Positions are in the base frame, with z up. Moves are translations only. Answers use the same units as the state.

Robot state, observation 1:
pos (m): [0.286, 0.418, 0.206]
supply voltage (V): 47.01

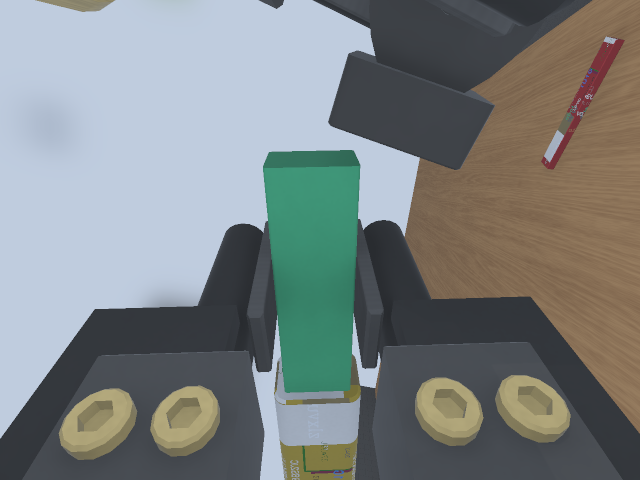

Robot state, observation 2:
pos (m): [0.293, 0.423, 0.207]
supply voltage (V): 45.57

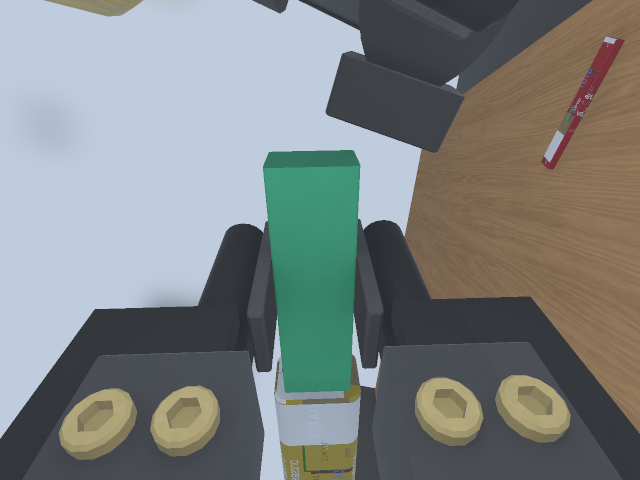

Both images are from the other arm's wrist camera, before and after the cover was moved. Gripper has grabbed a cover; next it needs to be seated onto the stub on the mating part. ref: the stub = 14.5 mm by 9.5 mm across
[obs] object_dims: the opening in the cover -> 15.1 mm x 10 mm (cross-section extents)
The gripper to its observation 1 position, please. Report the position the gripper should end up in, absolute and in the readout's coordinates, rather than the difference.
[0.286, 0.418, 0.206]

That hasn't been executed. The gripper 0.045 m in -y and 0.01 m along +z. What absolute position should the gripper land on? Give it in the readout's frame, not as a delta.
[0.293, 0.378, 0.217]
